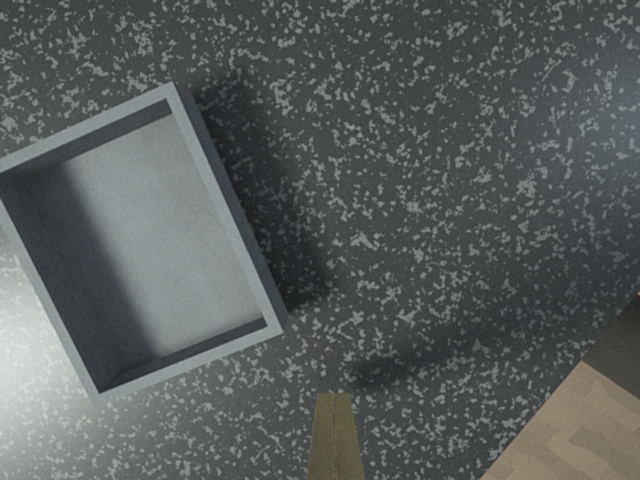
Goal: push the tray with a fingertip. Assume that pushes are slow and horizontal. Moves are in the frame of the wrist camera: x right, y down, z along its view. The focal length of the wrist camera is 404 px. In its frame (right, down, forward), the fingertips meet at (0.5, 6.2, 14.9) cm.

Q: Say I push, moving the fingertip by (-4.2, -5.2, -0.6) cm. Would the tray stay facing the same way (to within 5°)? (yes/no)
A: no

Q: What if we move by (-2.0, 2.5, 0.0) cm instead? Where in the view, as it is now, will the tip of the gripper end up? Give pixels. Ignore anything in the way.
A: (279, 474)

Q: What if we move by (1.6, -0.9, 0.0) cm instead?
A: (377, 381)
